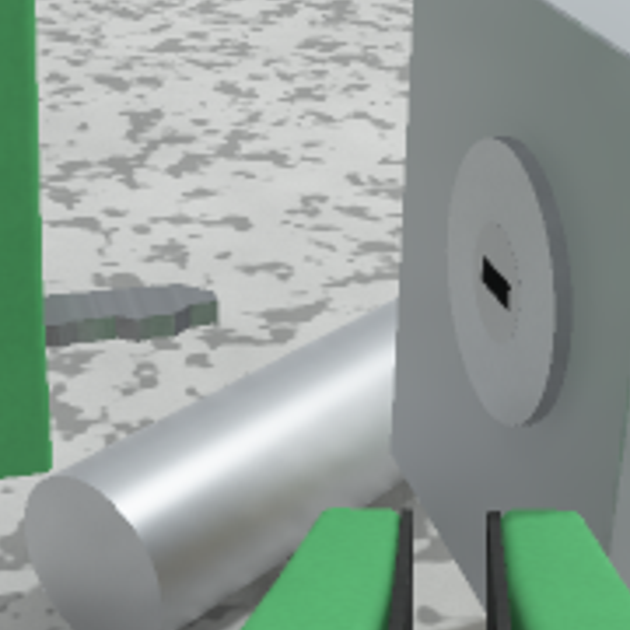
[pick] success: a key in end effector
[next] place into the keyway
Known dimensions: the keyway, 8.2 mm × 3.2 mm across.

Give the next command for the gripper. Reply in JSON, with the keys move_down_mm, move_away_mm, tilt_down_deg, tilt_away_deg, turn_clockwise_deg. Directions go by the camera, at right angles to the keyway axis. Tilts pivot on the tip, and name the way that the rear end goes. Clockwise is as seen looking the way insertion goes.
{"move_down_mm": 0.2, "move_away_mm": 0.2, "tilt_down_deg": 0, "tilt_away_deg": 0, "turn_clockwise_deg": 0}

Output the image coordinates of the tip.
[216, 307]

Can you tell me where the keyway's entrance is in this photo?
[496, 283]

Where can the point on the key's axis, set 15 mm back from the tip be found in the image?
[68, 321]

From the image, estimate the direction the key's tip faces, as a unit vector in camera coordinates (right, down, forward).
[0.94, -0.10, 0.32]

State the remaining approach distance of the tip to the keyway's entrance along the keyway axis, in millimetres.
30.9 mm

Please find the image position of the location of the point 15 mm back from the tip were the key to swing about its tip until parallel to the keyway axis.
[67, 321]

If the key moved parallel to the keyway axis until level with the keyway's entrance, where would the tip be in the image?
[496, 281]
